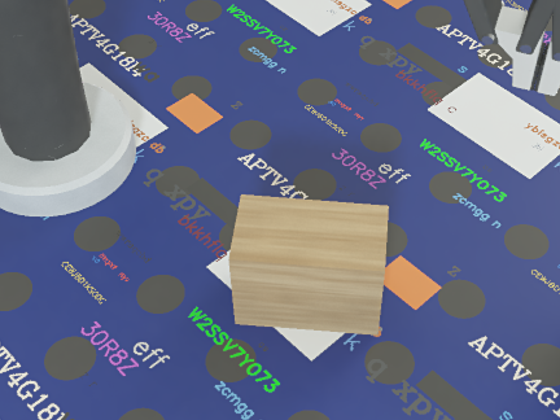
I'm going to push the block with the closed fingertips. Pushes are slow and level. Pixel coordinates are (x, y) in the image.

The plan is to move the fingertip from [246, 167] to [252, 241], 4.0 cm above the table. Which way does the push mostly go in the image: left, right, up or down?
down

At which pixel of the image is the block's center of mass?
[310, 266]

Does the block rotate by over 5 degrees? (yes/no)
yes
